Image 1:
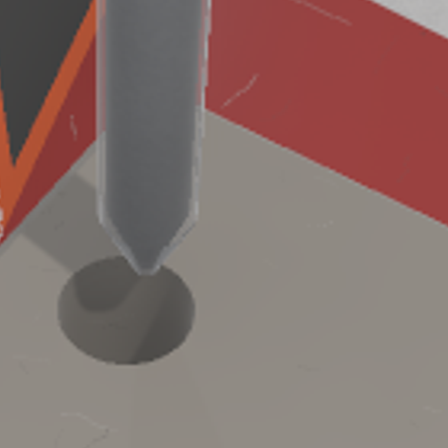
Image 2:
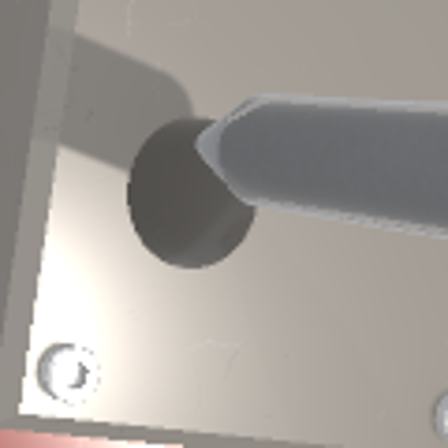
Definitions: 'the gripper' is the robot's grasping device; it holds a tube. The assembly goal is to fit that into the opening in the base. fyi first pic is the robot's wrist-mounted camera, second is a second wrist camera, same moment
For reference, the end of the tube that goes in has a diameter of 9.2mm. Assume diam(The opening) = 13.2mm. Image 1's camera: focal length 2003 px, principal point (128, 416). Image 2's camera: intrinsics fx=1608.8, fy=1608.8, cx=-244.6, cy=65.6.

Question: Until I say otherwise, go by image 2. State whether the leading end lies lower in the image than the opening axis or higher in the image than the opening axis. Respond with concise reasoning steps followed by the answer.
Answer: Leading end at (207, 144), opening at (193, 192)
Gap along the axis ≈ 1.8 mm
Pushed straight in, it lands at (195, 143)
Its miss has a component of 49.3 px toward the top of the picture
Scale that way ≈ 11.61 px/mm
Offset = 49.3 / 11.61 = 4.2 mm
Answer: higher
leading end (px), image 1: (146, 266)
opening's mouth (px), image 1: (126, 309)
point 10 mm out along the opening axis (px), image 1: (128, 241)
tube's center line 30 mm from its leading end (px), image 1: (152, 40)
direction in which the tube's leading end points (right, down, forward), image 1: [-0.01, 0.56, 0.83]
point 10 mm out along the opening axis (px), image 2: (265, 202)
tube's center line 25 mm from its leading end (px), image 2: (414, 167)
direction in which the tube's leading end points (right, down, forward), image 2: [-0.31, -0.02, 0.95]
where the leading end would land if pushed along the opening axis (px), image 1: (145, 278)

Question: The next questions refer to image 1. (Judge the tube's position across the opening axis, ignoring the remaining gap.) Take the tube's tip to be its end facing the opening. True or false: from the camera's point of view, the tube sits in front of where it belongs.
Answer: False

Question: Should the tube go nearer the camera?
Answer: Yes

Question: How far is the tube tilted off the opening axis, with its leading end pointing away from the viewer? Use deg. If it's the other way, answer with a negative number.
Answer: 1

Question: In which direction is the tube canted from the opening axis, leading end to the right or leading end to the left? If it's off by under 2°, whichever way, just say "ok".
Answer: ok
